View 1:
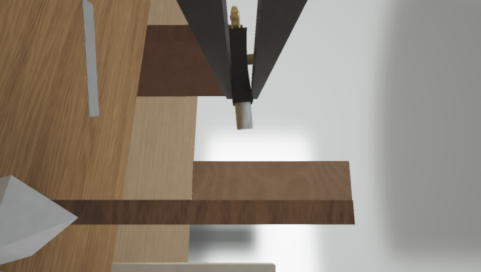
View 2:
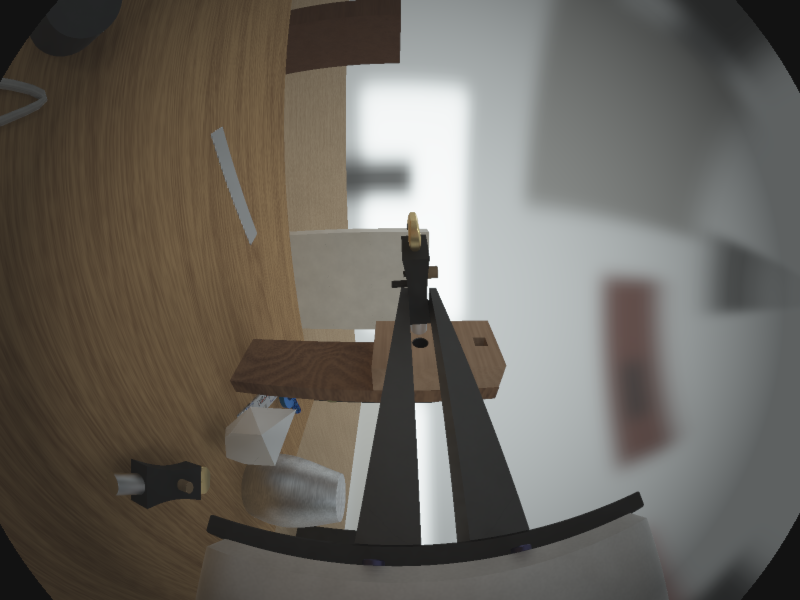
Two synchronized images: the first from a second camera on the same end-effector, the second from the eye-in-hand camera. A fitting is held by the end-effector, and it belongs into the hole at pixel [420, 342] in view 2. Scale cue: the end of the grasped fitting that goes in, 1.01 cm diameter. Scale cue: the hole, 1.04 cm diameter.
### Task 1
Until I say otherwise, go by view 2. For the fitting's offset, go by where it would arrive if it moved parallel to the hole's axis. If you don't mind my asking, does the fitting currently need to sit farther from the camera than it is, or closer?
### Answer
farther
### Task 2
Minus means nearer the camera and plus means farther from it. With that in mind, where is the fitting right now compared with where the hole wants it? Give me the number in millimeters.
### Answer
-12.5 mm
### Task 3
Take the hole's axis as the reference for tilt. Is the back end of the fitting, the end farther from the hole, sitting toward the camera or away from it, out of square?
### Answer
Toward the camera
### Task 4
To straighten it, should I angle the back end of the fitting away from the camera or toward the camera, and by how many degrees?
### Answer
Away from the camera, 12 degrees
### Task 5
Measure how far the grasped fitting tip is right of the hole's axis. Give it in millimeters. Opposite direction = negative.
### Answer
-1.4
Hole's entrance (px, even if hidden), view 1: [249, 165]
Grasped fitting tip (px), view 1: [245, 129]
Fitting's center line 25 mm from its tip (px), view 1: [241, 89]
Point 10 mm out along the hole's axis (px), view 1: [248, 150]
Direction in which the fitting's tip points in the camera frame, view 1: [0.09, 1.00, -0.01]
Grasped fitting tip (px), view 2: [419, 328]
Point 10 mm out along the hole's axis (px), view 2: [421, 331]
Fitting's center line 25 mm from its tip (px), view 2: [417, 299]
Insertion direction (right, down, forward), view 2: [0.00, 0.84, 0.54]
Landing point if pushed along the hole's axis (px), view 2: [417, 354]
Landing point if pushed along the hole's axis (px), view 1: [245, 163]
